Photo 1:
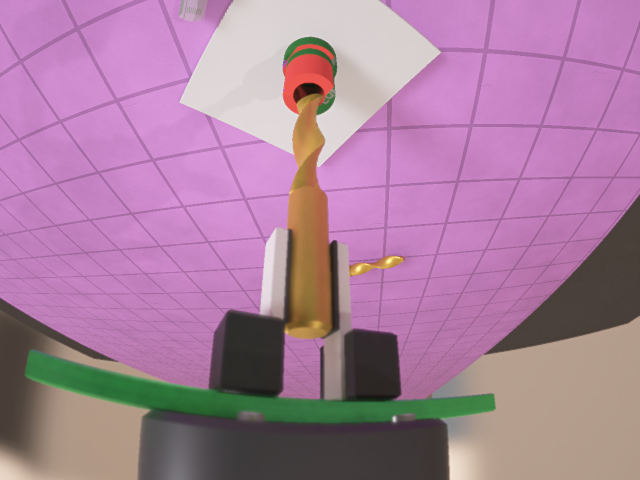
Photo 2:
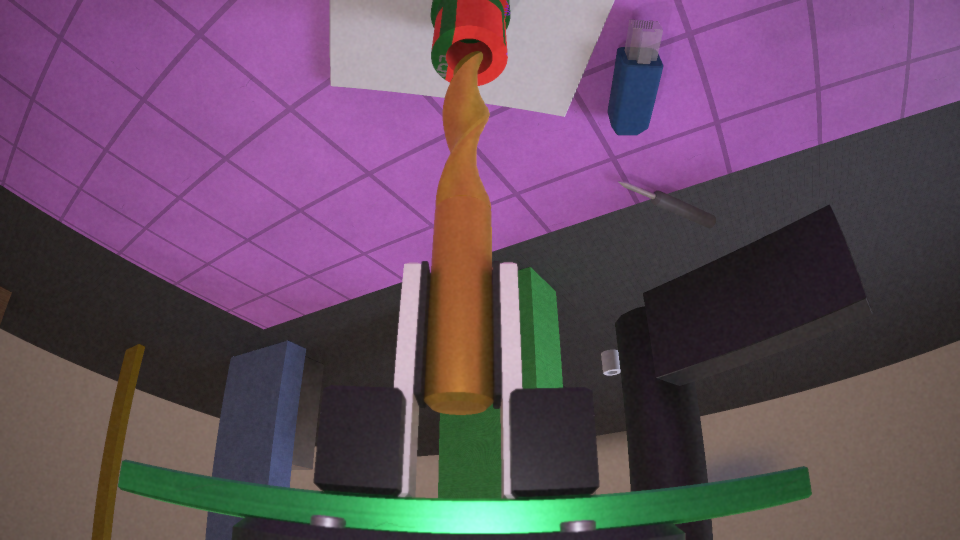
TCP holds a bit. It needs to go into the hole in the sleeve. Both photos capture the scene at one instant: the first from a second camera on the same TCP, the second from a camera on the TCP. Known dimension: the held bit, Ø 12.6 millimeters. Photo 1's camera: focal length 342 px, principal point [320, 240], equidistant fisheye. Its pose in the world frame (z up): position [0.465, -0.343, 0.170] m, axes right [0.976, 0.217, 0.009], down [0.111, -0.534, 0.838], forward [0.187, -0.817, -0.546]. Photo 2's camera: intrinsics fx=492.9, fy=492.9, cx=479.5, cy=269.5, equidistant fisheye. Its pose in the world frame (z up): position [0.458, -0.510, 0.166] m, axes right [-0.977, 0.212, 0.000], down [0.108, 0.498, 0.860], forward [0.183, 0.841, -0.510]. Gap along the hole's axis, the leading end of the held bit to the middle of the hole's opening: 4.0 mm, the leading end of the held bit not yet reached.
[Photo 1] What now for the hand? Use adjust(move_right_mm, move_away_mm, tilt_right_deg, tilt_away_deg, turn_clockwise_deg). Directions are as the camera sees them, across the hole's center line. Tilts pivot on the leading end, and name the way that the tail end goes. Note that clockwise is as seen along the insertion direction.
adjust(-0.3, -0.1, 0, 0, 0)
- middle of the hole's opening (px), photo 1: [309, 95]
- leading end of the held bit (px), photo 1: [309, 100]
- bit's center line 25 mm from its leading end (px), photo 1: [309, 137]
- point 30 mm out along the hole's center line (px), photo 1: [307, 138]
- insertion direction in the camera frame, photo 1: [-0.01, -0.84, 0.55]
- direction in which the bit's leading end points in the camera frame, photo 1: [-0.01, -0.84, 0.54]
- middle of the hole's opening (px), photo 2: [469, 57]
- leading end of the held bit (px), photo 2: [467, 65]
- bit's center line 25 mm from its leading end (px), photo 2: [465, 120]
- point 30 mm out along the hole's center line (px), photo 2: [467, 122]
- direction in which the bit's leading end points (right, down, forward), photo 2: [0.00, -0.86, 0.51]
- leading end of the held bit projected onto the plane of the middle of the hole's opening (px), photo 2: [468, 57]
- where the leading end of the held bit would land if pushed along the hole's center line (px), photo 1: [309, 96]
